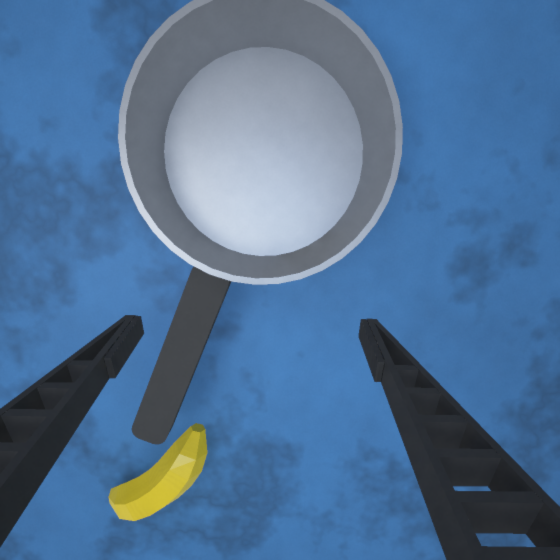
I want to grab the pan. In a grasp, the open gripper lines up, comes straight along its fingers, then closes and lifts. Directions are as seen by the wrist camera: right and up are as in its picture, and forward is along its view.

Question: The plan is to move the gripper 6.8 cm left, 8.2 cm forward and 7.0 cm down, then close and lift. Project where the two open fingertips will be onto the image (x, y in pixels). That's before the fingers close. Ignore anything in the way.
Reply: [87, 418] and [218, 420]

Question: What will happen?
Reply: It swings in the fingers, since they grip too far from its center of mass.

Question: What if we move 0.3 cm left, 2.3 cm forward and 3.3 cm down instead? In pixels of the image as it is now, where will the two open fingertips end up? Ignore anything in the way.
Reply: [156, 393] and [339, 395]

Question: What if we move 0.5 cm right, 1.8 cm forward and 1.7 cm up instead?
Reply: [172, 280] and [361, 283]

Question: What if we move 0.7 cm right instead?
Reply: [162, 324] and [378, 327]

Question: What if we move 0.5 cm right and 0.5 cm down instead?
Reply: [155, 336] and [371, 339]
